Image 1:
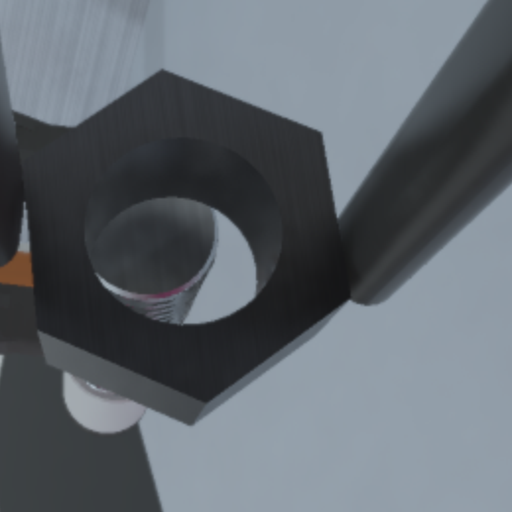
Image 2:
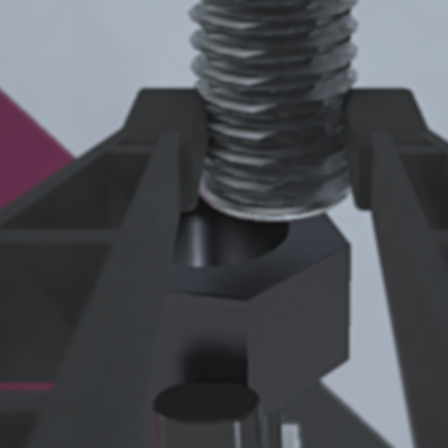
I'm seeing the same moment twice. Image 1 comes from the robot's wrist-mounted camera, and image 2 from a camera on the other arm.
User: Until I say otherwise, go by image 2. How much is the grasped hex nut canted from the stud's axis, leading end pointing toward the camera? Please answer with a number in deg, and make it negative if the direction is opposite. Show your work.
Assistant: Leading end at (210, 227)
20 mm back along its center line: (214, 339)
If it were straight, that would be at (214, 337)
The difference has a component of 2.8 px toward the camera
At about 3.66 px/mm, that's 2.8 / 3.66 = 0.8 mm
Its tail end leans asin(0.8 / 20) = 2° that way, so its leading end points away from the camera
So: -2
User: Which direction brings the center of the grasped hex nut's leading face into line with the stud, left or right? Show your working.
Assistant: Leading end at (210, 227), stud at (275, 186)
Gap along the axis ≈ 9.1 mm
Pushed straight on, it lands at (208, 174)
Its miss has a component of 66.3 px left
Scale that way ≈ 6.65 px/mm
Offset = 66.3 / 6.65 = 10.0 mm
So: Right
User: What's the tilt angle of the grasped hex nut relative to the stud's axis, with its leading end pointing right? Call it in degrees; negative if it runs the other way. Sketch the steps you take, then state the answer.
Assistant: Leading end at (210, 227)
20 mm back along its center line: (214, 339)
If it were straight, that would be at (214, 337)
The difference has a component of 0.6 px left
At about 6.18 px/mm, that's 0.6 / 6.18 = 0.1 mm
Its tail end leans asin(0.1 / 20) = 0° that way
So: 0
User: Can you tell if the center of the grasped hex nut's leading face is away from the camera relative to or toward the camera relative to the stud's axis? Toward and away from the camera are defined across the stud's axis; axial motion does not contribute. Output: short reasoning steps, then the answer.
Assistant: Image 2: leading end at (210, 227), stud at (275, 186)
Image 1: leading end at (171, 276), stud at (146, 228)
Let g be the gap along the axis, d the offset away from image 2's camera, and s the offset to the right in image 2
s ≈ -10.0 mm
In image 2 it looks 6.3 mm out along the axis: 0.9 g - 0.44 d - 0.02 s = 6.3
In image 1 it looks 5.2 mm across the axis (right is positive): 1.0 d - 0.06 s = 5.2
Solving: g = 9.0 mm, d = 4.6 mm
So: Away
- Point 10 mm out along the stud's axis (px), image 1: (152, 205)
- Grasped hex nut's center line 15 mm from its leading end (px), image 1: (179, 242)
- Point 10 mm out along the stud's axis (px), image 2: (276, 245)
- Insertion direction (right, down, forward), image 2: [-0.01, -0.94, -0.33]
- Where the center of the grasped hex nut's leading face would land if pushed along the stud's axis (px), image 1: (165, 293)
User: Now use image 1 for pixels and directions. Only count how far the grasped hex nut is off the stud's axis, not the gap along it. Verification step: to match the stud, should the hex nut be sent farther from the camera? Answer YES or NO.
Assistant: YES
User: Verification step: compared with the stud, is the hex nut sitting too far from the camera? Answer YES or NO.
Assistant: NO
